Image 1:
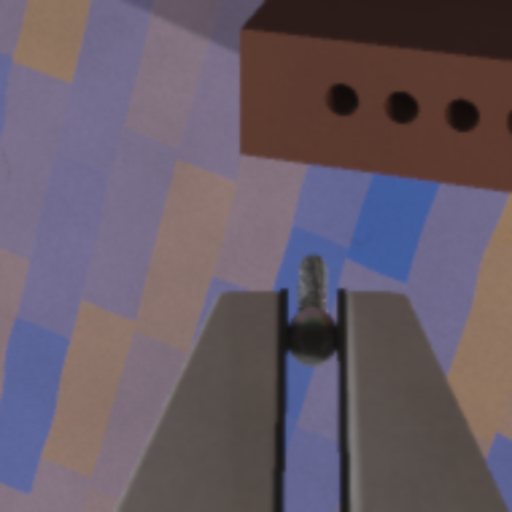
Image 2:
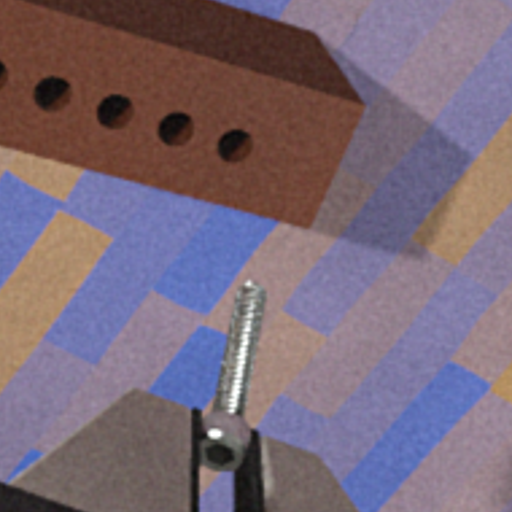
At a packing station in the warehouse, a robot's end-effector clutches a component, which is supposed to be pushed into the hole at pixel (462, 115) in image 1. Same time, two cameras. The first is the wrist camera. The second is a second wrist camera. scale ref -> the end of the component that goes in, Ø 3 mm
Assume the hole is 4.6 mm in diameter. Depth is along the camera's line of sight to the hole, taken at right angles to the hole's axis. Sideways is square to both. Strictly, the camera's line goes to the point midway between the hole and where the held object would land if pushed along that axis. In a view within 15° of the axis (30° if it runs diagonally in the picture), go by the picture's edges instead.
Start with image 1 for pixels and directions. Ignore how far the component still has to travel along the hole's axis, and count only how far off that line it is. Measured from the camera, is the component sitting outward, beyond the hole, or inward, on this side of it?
Outward

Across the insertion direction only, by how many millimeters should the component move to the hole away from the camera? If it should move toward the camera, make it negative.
-4.0 mm

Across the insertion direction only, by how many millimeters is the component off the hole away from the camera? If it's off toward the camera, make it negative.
+4.0 mm

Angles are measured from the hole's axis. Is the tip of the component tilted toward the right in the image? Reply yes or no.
no

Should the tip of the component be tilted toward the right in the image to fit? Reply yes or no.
yes

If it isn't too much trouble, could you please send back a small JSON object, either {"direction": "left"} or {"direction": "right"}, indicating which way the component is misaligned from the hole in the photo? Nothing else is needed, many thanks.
{"direction": "left"}

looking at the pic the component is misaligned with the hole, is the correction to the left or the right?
to the right

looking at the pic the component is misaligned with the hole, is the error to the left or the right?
to the left

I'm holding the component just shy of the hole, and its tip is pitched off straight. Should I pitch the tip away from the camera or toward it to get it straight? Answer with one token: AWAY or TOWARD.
TOWARD

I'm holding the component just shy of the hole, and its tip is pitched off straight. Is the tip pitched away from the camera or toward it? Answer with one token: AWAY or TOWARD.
AWAY

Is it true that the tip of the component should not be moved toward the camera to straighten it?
No
